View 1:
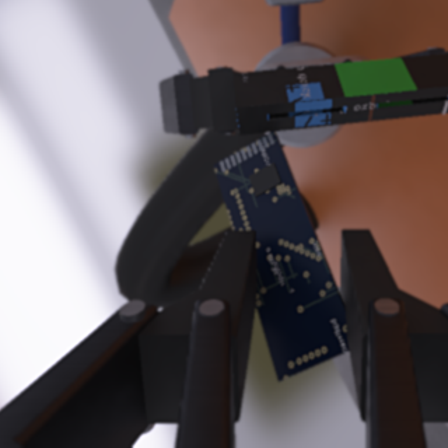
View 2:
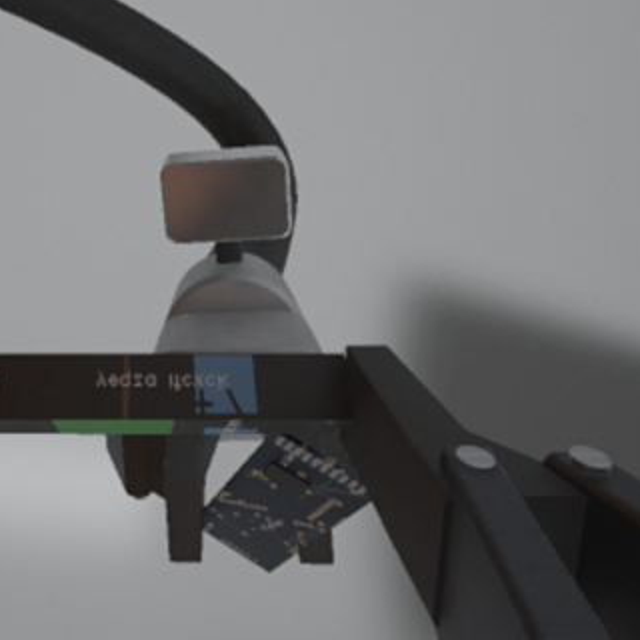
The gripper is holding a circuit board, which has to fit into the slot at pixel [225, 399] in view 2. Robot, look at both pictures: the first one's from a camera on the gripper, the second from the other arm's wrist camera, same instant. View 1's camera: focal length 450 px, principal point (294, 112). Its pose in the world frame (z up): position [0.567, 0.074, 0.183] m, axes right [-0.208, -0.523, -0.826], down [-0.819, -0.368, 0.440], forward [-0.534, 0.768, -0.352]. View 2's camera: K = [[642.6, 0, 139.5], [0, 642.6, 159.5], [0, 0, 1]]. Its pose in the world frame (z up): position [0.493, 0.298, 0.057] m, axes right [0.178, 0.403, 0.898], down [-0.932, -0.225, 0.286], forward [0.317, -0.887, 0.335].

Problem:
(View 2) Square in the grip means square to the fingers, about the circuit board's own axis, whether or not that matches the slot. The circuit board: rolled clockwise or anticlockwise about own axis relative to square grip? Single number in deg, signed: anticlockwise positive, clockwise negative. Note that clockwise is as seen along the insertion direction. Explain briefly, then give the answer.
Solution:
Across its tip, its midline runs from (275, 428) to (382, 491)
Square in the fingers, that would run from (273, 451) to (381, 466)
So it's rolled about 25° anticlockwise
Final answer: 25
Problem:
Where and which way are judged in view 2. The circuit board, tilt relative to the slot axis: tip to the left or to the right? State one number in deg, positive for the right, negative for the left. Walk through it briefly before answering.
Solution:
Tip at (328, 459)
50 mm back along its center line: (246, 531)
If it were straight, that would be at (281, 482)
The difference has a component of 40.3 px to the left
At about 3.85 px/mm, that's 40.3 / 3.85 = 10.5 mm
Its tail end leans asin(10.5 / 50) = 12° that way, so its tip points to the right
Final answer: 12
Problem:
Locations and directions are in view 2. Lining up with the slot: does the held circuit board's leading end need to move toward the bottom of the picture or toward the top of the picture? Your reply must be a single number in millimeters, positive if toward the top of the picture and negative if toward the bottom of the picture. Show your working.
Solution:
Tip at (328, 459), slot at (225, 399)
Gap along the axis ≈ 1.5 mm
Pushed straight in, it lands at (330, 458)
Its miss has a component of 58.7 px toward the bottom of the picture
Scale that way ≈ 5.32 px/mm
Offset = 58.7 / 5.32 = 11.0 mm
Final answer: 11.0
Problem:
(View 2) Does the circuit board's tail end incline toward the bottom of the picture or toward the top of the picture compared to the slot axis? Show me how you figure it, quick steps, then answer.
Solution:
Tip at (328, 459)
50 mm back along its center line: (246, 531)
If it were straight, that would be at (281, 482)
The difference has a component of 49.6 px toward the bottom of the picture
At about 4.38 px/mm, that's 49.6 / 4.38 = 11.3 mm
Its tail end leans asin(11.3 / 50) = 13° that way, so its tip points toward the top of the picture
Final answer: down
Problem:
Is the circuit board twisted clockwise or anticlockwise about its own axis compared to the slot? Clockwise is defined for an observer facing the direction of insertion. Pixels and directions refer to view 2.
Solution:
anticlockwise
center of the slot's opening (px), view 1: (307, 113)
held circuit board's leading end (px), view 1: (244, 148)
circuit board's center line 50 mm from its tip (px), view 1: (300, 310)
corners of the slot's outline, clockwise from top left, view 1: (268, 115), (344, 107), (344, 112), (269, 119)
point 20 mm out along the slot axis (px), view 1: (319, 164)
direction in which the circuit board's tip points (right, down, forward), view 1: [-0.34, -0.80, 0.50]
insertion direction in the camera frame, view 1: [-0.14, -0.69, 0.71]
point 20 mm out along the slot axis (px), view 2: (215, 417)
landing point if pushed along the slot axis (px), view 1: (244, 144)
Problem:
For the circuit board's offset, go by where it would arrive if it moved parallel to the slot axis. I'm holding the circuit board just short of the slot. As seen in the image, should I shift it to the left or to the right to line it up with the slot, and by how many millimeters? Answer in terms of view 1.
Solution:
To the right, 20.7 mm
